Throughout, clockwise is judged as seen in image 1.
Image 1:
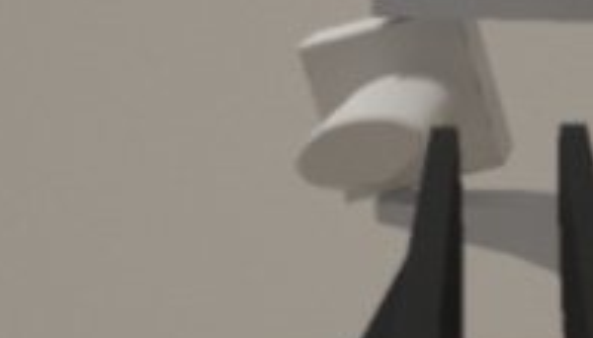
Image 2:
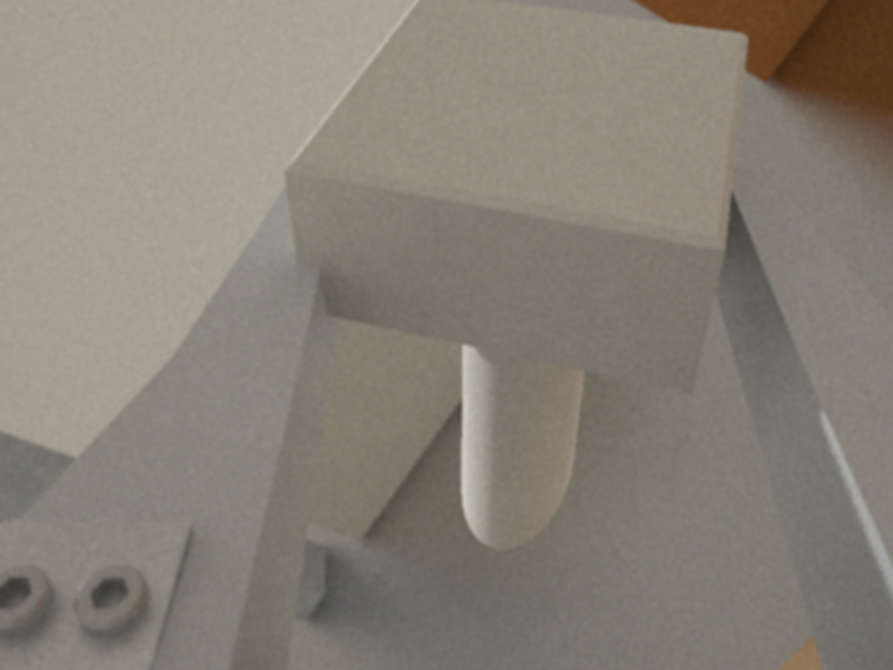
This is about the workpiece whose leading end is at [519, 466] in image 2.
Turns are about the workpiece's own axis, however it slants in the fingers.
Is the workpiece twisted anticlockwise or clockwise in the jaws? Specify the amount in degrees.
anticlockwise, 16 degrees
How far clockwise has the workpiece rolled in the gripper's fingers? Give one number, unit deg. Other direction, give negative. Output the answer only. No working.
-16
